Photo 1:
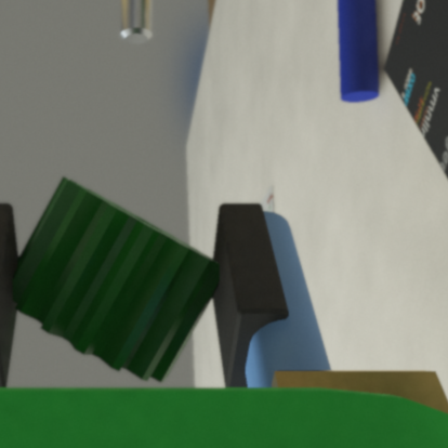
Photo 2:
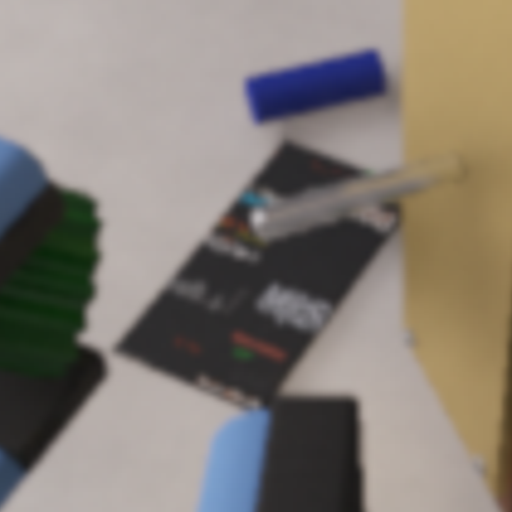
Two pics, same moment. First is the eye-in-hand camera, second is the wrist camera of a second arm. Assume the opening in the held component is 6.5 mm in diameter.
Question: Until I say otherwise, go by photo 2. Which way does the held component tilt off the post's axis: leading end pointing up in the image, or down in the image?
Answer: down
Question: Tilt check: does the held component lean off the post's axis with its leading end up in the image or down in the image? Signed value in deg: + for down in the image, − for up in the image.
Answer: +28.8
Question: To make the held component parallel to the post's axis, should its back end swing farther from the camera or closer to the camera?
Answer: farther
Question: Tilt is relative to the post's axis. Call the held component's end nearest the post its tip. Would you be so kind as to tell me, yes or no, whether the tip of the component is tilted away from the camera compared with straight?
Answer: Yes
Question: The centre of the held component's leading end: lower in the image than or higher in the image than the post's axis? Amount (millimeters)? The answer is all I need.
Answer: 1 mm lower
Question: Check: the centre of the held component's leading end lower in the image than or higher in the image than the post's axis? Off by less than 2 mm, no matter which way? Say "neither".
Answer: neither
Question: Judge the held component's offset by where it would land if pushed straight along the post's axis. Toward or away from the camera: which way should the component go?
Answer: Toward the camera
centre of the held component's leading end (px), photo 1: x=146, y=222
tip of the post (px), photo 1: x=136, y=38
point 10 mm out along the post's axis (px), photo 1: x=136, y=94
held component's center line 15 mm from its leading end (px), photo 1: x=102, y=301
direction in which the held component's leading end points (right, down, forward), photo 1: [0.49, -0.87, -0.07]
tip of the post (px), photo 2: x=256, y=225
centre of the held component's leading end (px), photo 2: x=70, y=286
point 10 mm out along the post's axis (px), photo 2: x=199, y=241
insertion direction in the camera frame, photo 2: [0.91, -0.32, 0.25]
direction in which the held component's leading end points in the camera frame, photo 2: [0.84, 0.15, 0.51]
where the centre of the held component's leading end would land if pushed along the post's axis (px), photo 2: x=257, y=231
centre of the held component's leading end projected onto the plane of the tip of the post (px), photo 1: x=145, y=38
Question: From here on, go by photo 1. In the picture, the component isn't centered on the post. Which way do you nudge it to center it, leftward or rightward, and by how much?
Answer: Leftward, 2 mm
